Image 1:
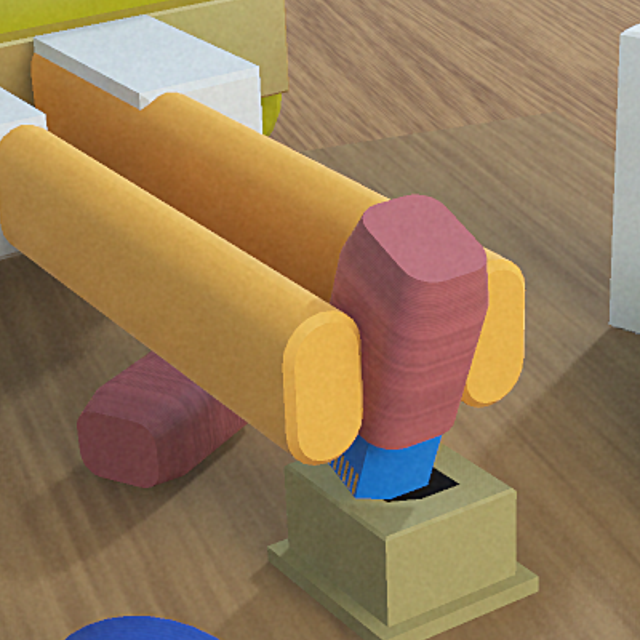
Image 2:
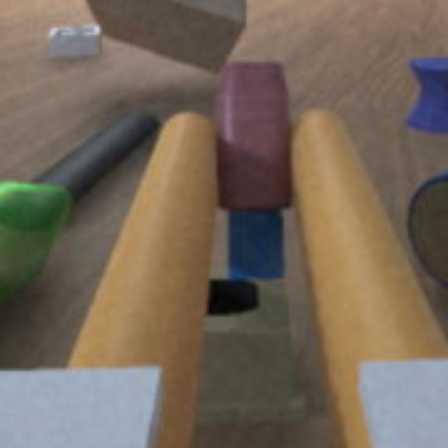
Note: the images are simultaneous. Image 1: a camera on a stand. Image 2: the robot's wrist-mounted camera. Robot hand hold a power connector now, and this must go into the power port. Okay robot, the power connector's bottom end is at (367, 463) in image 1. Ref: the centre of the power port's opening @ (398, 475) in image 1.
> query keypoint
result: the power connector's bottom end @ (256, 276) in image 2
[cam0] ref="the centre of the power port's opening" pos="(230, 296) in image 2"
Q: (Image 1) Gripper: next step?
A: Swing the power connector's top 11° to the left and 18° further from the camera, pivoting on its leading end. Move the power connector 3.6 mm to the right and 2.7 mm further from the camera. Then push it straight in.
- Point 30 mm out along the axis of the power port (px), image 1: (392, 248)
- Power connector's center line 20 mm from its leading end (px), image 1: (397, 344)
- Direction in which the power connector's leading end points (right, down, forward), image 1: [-0.16, 0.68, 0.72]
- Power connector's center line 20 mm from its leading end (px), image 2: (254, 157)
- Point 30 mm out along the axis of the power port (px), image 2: (224, 127)
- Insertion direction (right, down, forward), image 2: [0.03, 0.98, 0.21]
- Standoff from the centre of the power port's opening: 3.4 mm
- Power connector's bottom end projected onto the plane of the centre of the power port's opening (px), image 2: (257, 294)
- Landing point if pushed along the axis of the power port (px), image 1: (368, 487)

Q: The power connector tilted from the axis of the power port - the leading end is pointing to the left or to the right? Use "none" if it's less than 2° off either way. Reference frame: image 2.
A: none

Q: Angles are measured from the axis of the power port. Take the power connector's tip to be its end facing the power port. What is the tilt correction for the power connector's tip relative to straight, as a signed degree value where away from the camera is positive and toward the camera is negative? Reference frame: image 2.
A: +21°
